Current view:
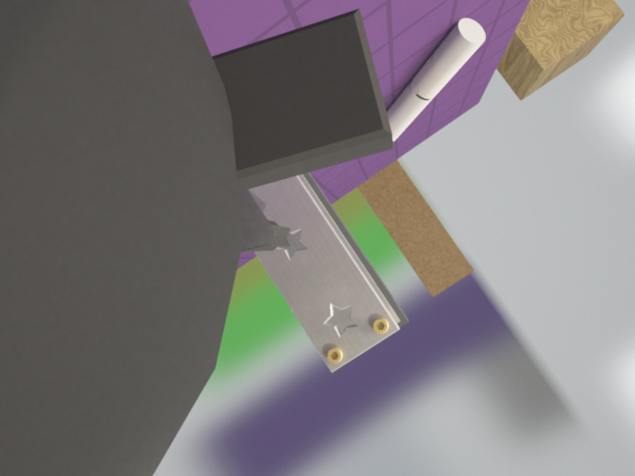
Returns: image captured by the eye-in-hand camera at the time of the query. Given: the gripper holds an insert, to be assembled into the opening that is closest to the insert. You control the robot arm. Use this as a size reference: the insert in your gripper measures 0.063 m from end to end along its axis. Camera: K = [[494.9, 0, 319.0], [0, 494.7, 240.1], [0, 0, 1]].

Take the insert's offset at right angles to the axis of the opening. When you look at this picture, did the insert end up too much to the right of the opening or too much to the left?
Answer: left
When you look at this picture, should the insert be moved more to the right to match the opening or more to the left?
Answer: right
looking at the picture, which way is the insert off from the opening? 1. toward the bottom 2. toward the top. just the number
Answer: 2
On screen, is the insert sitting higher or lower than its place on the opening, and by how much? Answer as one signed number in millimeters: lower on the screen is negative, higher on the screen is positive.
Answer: +2.3 mm
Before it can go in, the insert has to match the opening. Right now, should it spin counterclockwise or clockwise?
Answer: counterclockwise
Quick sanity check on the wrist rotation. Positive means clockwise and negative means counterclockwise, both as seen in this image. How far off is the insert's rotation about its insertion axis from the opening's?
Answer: 20°
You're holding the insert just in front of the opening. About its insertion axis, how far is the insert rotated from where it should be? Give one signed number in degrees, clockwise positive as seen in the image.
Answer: +20°
